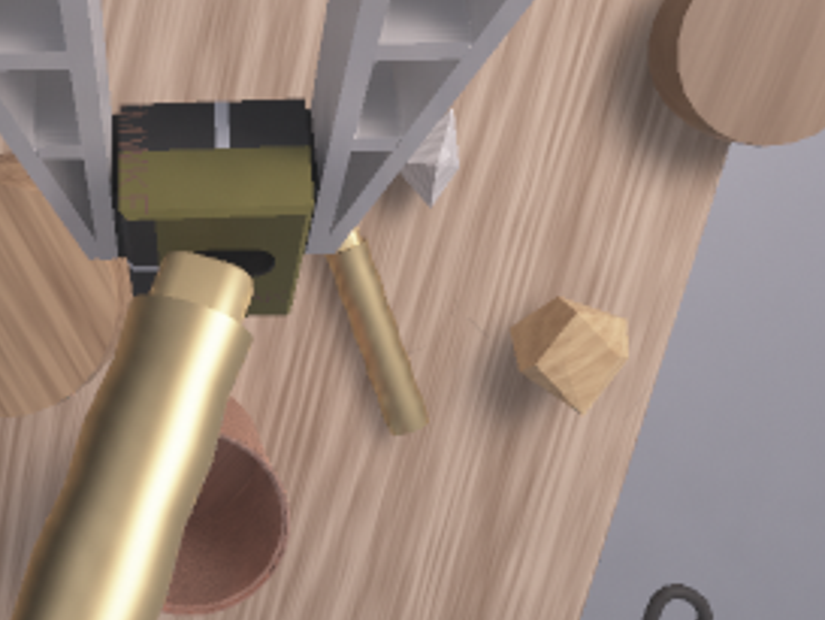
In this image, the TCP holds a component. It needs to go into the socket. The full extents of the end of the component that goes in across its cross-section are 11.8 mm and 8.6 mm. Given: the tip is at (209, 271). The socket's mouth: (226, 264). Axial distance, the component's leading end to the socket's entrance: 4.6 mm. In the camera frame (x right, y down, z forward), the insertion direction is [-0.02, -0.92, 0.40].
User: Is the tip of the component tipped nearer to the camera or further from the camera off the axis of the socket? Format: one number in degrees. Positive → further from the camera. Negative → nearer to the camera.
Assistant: 2
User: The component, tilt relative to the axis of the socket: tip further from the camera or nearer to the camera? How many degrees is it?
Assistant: 2° further
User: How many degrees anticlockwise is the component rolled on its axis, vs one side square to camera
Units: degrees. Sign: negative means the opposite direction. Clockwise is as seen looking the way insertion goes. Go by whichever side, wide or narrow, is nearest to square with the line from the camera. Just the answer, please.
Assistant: 12
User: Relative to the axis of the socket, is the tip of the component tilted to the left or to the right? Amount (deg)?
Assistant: 20° right
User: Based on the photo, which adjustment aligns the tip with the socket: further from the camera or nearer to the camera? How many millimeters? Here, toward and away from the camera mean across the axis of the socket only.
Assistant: 8 mm further
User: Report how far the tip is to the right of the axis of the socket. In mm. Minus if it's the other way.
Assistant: -2
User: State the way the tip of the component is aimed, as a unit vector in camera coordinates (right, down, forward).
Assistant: [0.33, -0.86, 0.39]
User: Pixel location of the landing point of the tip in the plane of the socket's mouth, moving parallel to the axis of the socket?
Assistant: (208, 238)
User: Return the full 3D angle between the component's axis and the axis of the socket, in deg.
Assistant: 21
